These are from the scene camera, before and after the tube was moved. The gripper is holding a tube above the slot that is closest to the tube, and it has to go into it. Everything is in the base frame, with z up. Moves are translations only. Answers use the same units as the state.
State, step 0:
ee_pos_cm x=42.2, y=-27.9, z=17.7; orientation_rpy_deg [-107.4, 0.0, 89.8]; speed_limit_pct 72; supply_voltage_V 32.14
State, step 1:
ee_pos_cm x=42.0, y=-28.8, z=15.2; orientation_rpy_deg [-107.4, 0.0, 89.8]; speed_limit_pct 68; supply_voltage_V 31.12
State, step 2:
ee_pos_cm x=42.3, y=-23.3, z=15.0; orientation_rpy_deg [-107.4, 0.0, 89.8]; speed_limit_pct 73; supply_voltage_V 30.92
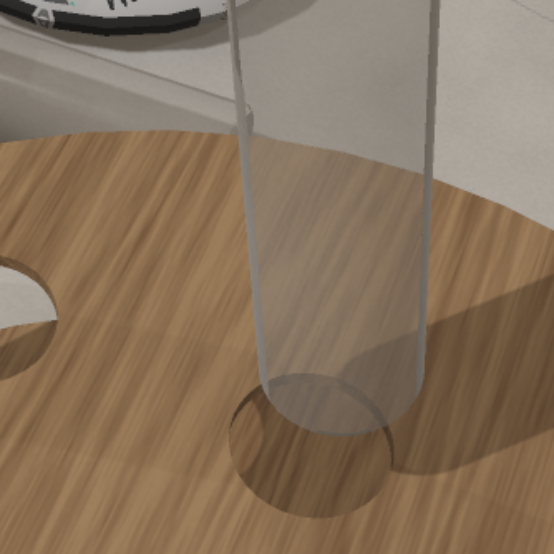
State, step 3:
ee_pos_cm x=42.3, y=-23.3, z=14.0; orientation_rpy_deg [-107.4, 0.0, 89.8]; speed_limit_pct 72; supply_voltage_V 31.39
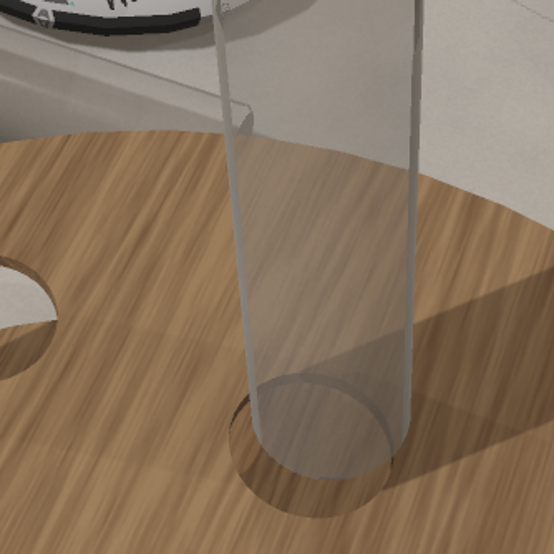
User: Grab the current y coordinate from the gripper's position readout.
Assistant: -23.3
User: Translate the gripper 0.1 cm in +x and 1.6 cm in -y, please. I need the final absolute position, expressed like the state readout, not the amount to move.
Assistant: x=42.4, y=-24.9, z=14.0
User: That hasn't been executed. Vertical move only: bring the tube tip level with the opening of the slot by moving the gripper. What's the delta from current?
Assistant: x=0.0, y=0.0, z=-0.4
